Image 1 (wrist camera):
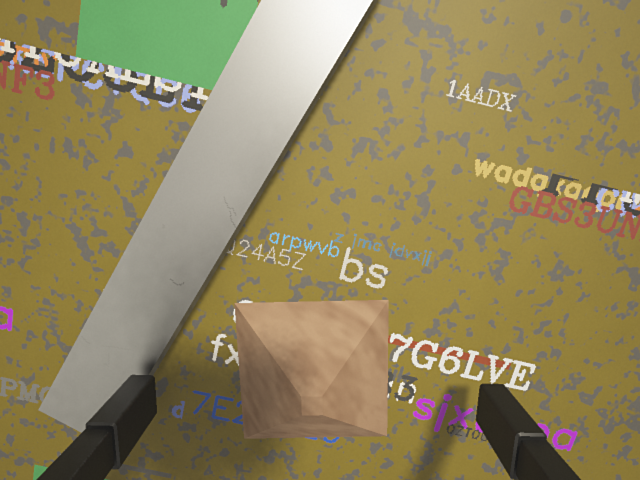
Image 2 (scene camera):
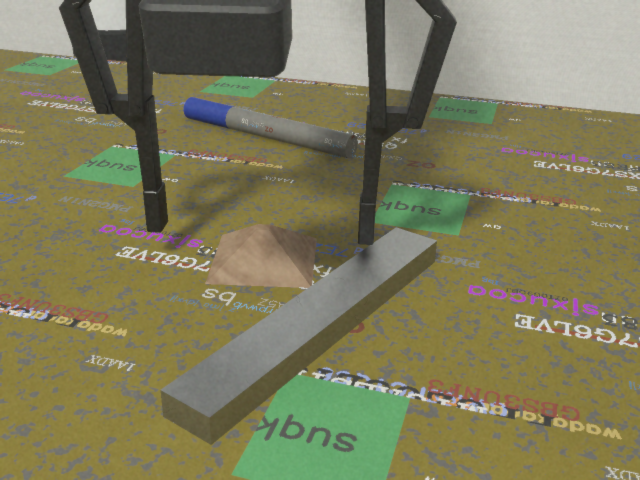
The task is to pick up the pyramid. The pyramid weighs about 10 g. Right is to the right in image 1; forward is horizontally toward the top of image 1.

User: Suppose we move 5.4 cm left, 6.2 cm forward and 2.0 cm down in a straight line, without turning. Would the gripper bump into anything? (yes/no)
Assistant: yes
